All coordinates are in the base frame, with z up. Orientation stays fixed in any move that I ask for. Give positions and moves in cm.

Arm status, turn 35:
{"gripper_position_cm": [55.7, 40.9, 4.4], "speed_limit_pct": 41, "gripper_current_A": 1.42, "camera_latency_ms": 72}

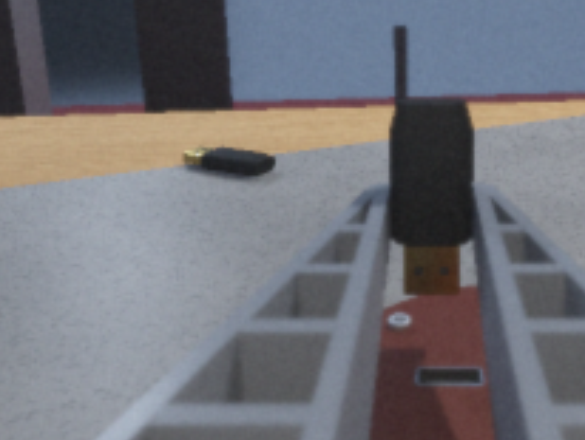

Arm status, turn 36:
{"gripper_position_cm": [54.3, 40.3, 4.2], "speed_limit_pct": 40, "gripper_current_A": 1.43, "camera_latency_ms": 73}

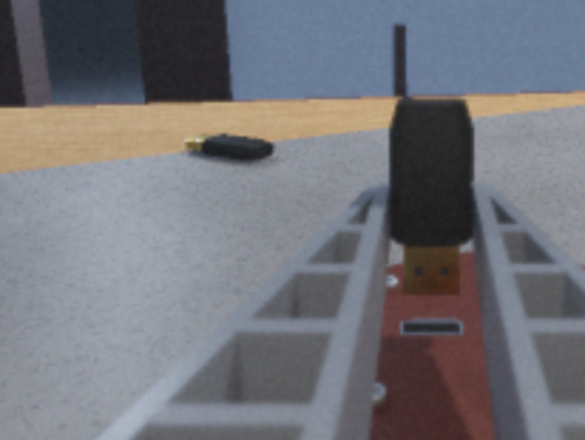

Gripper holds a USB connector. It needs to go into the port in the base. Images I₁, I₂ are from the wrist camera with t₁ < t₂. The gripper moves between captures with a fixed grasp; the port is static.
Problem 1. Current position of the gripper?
[54.3, 40.3, 4.2]

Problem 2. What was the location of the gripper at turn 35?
[55.7, 40.9, 4.4]

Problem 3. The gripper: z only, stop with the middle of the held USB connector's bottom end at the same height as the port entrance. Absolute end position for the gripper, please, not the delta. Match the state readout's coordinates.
[54.3, 40.3, 3.3]
